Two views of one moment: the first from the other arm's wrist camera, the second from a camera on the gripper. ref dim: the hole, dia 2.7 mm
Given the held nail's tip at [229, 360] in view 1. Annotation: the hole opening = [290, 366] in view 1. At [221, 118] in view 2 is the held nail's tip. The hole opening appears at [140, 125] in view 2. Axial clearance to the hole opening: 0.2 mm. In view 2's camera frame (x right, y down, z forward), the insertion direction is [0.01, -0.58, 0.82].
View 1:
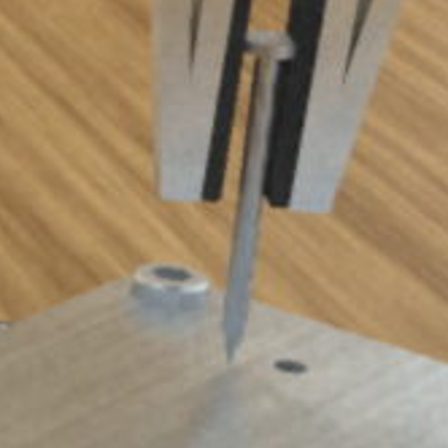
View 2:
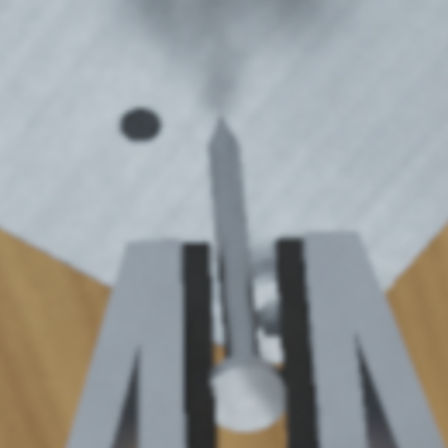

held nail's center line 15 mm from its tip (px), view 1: [252, 182]
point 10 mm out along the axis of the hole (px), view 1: [309, 249]
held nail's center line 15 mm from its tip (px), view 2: [234, 267]
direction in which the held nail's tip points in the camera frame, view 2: [-0.01, -0.58, 0.82]
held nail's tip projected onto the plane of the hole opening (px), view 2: [221, 117]
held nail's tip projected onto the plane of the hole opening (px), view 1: [229, 362]

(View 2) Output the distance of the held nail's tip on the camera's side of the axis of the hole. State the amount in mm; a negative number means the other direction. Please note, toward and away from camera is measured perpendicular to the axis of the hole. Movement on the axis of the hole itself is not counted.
+0.5

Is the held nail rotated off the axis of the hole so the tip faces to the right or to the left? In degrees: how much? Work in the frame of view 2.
2 degrees left

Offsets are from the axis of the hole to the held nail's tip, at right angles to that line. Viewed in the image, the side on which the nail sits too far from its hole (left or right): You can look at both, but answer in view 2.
Right

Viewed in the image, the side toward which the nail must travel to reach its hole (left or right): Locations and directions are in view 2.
Left
